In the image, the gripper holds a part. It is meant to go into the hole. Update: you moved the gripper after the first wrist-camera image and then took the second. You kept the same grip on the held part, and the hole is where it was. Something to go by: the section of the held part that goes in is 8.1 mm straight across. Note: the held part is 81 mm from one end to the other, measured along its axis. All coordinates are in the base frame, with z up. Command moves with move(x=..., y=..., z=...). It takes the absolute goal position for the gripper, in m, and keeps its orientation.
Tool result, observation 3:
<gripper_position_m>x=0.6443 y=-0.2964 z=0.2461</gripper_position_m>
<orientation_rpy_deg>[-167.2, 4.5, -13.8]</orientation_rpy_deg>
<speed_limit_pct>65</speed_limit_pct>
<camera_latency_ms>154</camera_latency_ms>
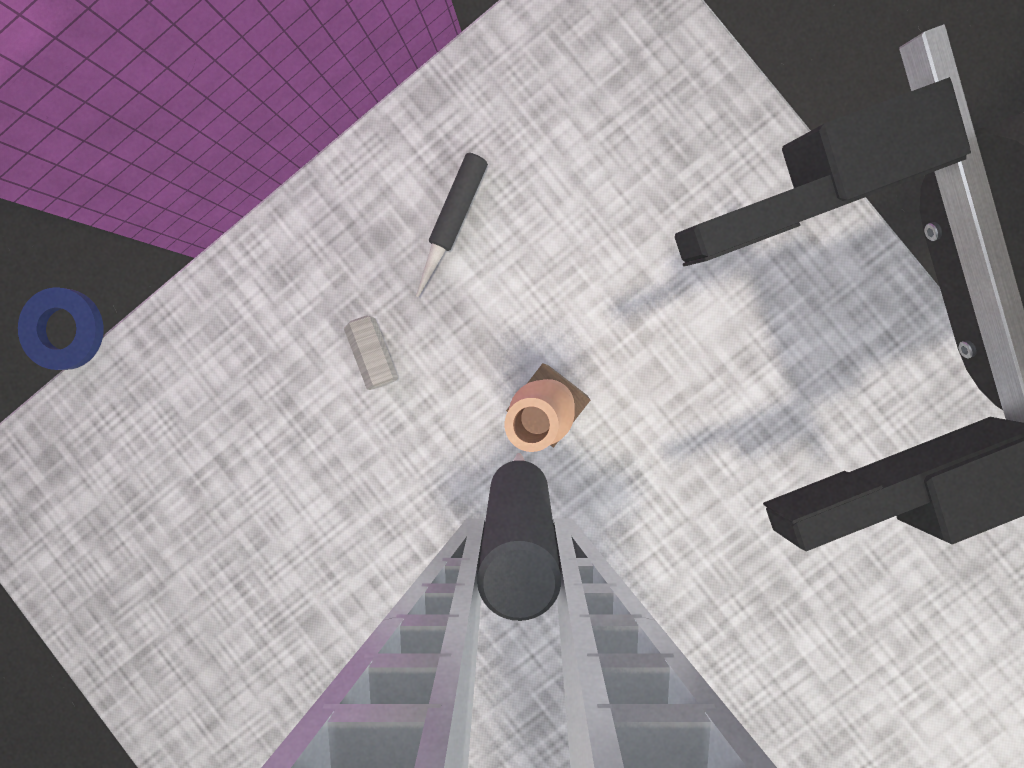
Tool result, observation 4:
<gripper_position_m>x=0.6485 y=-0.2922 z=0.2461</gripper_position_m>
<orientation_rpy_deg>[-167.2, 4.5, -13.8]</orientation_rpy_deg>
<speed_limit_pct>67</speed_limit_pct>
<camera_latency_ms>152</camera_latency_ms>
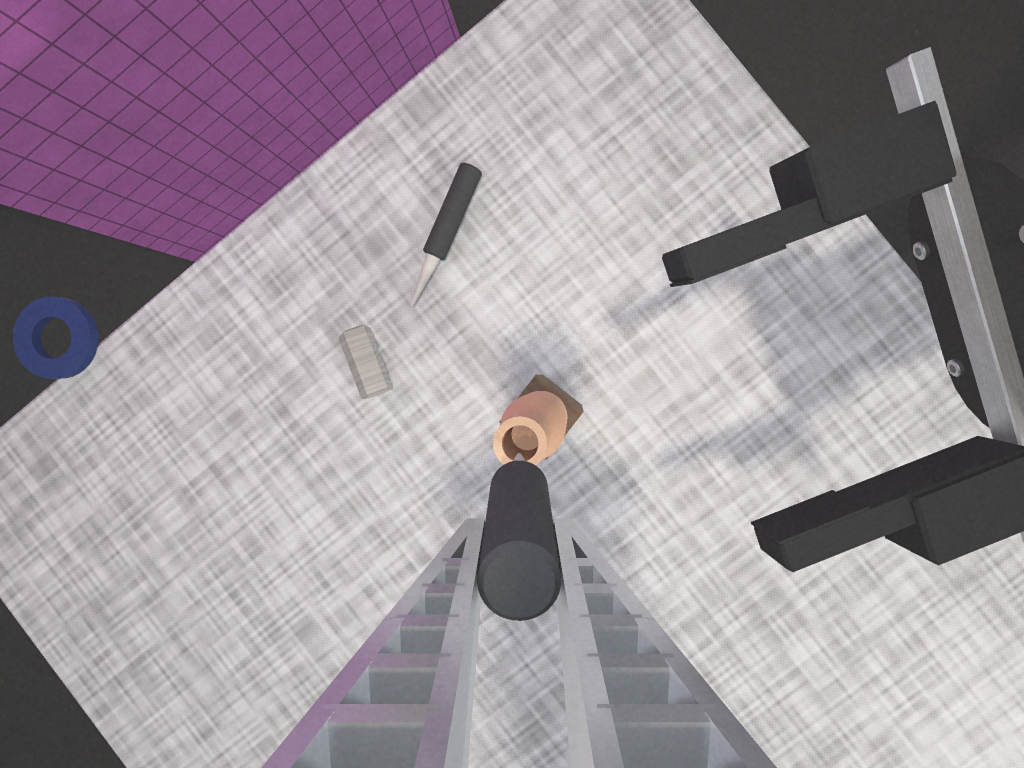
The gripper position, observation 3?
x=0.6443 y=-0.2964 z=0.2461
